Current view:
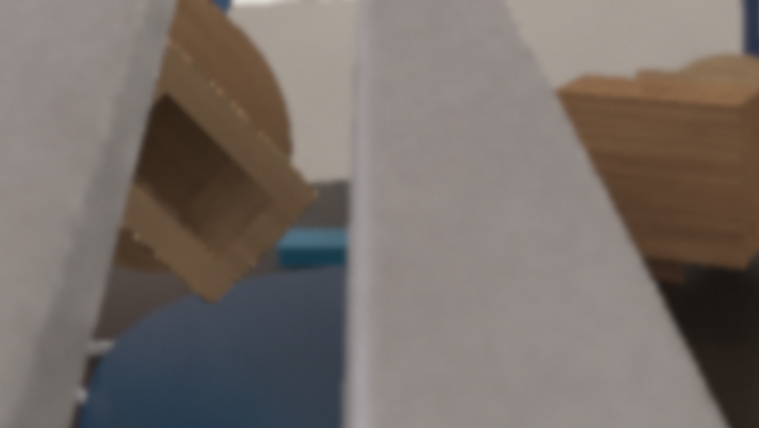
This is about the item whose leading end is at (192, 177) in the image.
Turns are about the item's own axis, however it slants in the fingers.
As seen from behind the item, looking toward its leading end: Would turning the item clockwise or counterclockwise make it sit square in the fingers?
Clockwise
